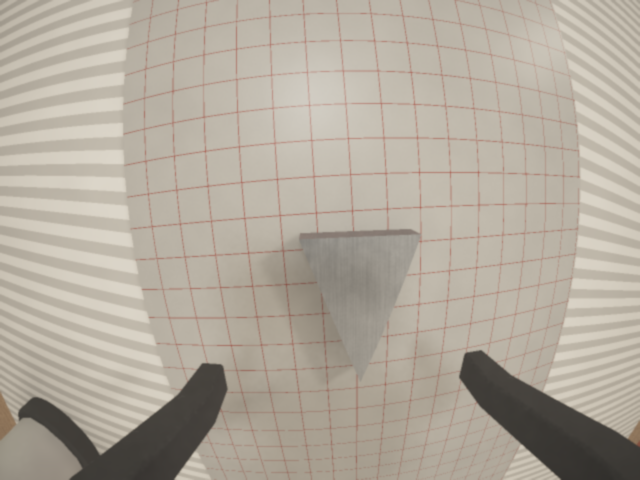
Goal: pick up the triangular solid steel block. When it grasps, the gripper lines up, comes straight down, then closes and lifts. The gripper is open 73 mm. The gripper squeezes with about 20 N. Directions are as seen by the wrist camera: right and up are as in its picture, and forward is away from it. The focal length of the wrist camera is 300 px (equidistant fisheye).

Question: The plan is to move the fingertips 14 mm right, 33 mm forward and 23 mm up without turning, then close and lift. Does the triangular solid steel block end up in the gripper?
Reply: No.

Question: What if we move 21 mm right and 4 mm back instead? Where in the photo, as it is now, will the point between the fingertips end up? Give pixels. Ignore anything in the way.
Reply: [422, 379]

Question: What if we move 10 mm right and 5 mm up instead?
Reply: [381, 363]
